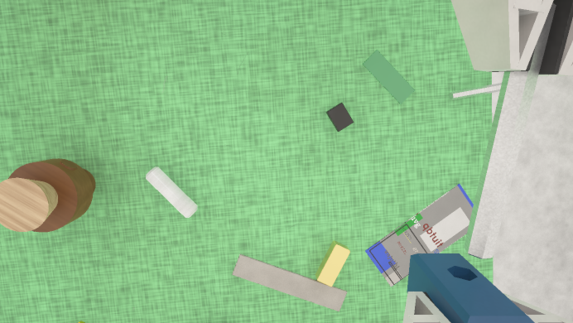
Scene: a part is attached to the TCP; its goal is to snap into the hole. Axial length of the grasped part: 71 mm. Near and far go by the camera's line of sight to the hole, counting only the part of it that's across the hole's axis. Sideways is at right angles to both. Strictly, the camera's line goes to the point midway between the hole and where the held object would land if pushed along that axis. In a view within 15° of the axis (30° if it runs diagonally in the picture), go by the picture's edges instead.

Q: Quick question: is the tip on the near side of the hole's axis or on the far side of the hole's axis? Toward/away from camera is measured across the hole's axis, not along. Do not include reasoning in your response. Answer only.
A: Far side

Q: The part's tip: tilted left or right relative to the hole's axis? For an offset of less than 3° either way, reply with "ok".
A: Left

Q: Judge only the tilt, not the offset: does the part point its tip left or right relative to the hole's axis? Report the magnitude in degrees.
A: Left, 4°
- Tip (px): (477, 253)
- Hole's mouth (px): (462, 272)
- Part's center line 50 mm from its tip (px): (517, 87)
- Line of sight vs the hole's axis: 62°
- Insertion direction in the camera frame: [0.00, 0.98, 0.21]
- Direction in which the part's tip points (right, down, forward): [-0.09, 0.97, 0.21]
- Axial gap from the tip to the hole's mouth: 6.1 mm
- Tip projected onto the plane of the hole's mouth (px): (474, 271)
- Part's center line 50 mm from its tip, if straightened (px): (500, 86)
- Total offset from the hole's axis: 4.3 mm
